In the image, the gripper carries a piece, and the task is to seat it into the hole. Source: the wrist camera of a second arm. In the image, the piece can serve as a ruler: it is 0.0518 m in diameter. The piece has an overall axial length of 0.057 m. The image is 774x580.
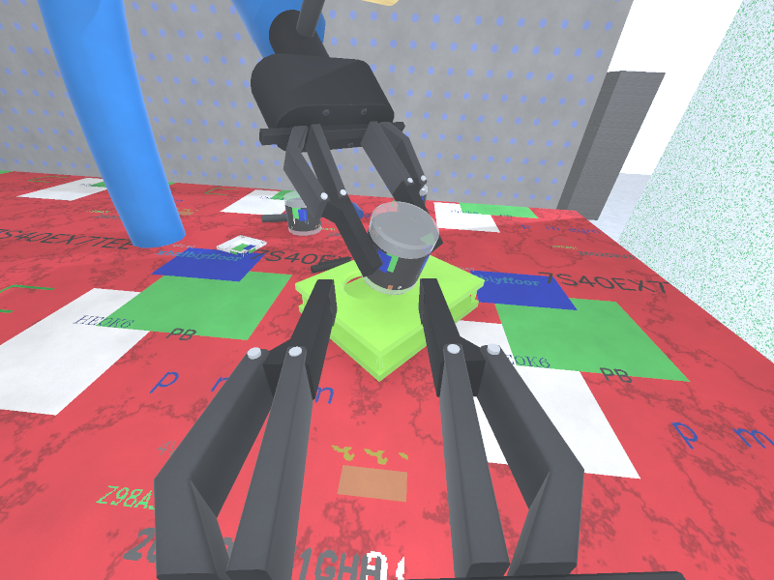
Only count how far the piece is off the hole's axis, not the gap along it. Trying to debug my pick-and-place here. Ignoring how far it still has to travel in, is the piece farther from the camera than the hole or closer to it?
Closer
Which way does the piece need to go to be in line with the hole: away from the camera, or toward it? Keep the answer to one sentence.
It needs to go away from the camera.
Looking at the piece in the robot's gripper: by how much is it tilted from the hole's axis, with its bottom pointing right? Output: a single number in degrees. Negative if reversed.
-10.9
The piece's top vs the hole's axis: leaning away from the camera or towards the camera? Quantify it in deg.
Towards, 17.5°
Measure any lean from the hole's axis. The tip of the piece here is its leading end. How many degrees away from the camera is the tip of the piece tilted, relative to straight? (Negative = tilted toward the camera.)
17.5°
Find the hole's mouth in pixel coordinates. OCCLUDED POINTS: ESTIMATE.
[370, 283]
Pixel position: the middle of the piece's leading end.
[388, 272]
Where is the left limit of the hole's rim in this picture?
[343, 282]
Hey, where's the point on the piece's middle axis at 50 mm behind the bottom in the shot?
[404, 229]
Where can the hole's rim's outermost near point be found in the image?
[369, 299]
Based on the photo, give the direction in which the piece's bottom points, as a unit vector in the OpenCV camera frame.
[-0.24, 0.60, 0.76]
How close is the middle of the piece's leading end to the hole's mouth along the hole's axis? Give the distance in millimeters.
29.0 mm
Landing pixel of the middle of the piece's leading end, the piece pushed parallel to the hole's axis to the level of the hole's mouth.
[387, 299]
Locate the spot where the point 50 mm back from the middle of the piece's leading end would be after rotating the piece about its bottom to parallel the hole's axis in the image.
[391, 217]
